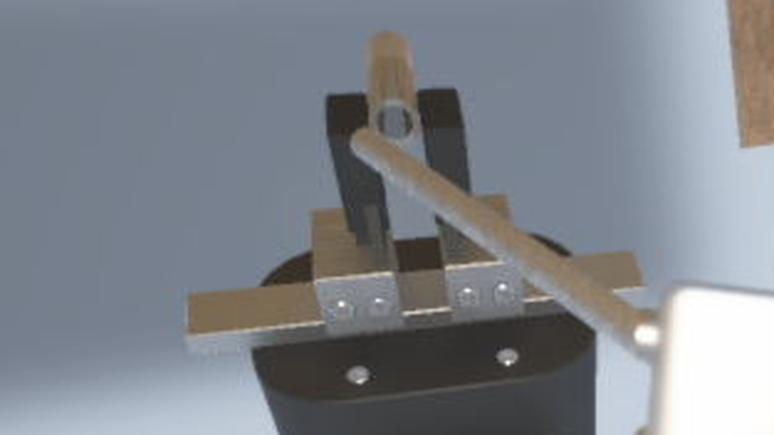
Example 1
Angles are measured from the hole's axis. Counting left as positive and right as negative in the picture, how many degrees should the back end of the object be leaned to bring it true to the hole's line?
24°
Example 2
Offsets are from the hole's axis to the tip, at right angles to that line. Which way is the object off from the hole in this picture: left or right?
left
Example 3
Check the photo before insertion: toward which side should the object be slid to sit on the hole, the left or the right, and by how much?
The right, 5.6 mm
